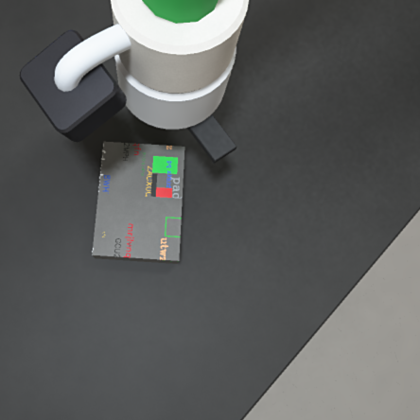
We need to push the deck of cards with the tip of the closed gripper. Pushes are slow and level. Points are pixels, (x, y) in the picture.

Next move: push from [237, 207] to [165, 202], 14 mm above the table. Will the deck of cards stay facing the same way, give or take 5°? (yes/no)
yes

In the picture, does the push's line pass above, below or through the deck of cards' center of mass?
Through it

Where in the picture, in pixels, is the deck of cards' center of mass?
[140, 202]

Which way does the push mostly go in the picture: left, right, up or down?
left
